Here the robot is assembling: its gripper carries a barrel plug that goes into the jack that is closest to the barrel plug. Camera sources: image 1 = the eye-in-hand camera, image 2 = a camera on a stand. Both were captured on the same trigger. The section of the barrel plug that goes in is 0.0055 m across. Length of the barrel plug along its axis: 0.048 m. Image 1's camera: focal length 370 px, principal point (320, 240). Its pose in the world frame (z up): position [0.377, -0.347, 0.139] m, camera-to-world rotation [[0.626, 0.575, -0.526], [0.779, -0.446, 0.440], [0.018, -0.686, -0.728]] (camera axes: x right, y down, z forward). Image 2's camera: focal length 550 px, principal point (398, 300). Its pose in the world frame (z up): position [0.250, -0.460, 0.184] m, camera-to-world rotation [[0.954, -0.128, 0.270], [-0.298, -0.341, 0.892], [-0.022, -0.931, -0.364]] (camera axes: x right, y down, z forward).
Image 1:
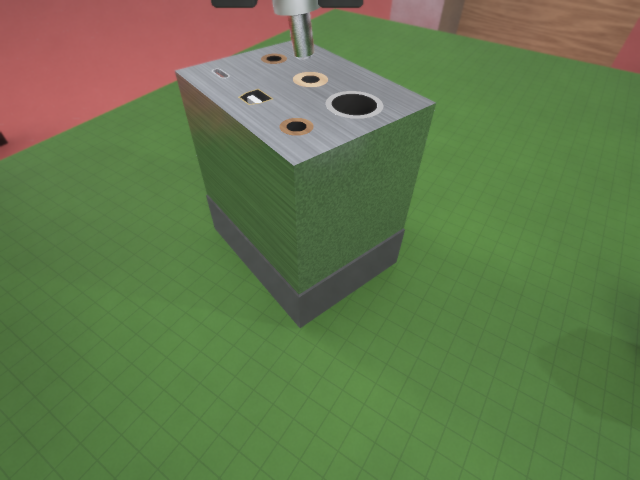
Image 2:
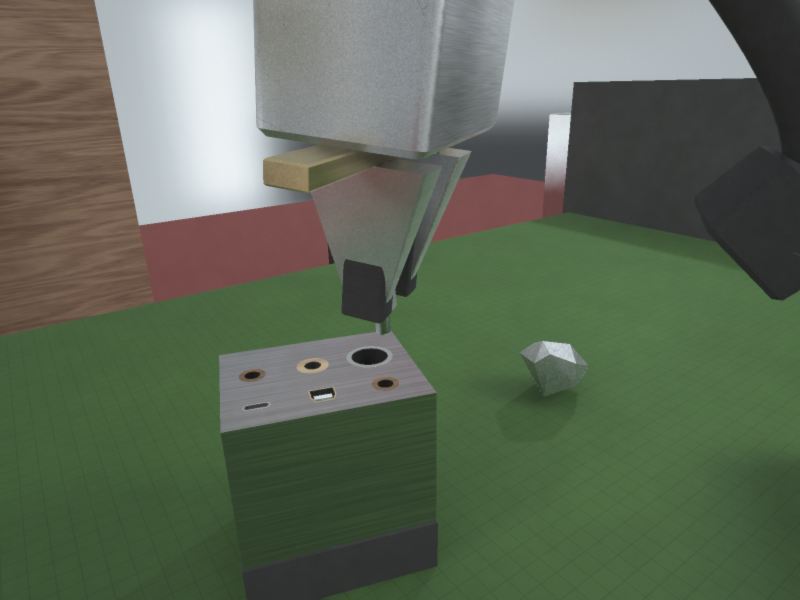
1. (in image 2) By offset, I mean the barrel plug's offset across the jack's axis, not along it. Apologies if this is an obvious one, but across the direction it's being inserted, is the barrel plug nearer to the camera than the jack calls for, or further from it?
further
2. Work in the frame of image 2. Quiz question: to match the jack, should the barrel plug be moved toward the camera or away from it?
Toward it
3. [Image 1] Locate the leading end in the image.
(304, 56)
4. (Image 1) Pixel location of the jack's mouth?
(296, 126)
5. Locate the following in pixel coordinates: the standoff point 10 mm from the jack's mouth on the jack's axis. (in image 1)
(295, 93)
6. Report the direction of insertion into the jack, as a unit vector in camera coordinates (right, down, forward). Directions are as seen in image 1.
[-0.02, 0.69, 0.73]
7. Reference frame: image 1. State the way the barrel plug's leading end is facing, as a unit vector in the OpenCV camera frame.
[0.12, 0.70, 0.70]
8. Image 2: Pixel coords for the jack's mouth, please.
(385, 383)
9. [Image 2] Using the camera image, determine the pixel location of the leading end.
(384, 332)
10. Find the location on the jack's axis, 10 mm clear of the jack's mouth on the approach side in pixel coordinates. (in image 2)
(384, 359)
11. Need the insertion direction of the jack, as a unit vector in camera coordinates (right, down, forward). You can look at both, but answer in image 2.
[0.02, 0.93, 0.36]
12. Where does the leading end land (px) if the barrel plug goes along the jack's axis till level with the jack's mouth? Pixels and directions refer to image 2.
(385, 379)
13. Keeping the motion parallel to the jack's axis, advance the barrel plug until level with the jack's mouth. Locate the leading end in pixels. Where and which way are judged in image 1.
(305, 124)
